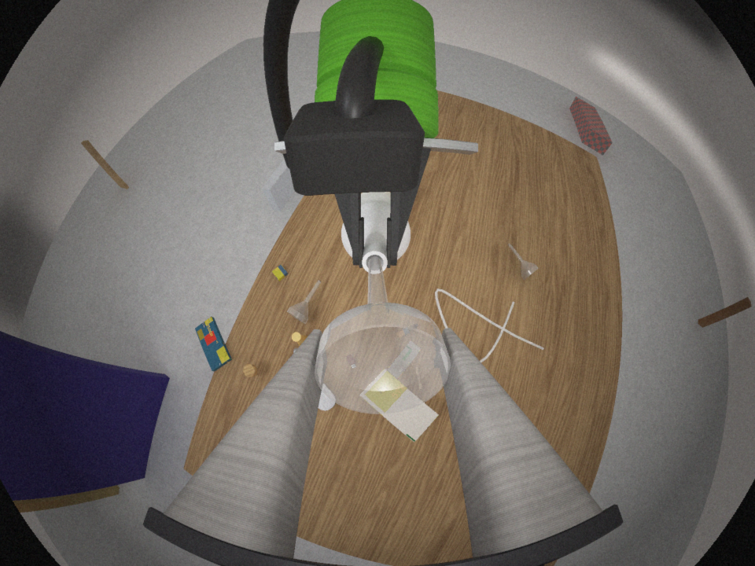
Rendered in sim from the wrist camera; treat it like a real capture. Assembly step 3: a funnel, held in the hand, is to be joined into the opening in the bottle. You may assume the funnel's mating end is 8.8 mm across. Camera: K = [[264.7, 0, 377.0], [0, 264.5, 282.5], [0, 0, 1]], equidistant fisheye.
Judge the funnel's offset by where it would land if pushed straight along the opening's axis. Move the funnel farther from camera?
Yes
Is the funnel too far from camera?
No
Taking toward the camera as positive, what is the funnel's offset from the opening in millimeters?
4 mm
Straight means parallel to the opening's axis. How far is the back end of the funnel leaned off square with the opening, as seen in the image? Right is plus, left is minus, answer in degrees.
2.7°
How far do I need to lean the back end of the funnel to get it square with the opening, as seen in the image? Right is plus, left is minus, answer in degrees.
-2.7°
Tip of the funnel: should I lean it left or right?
Right.
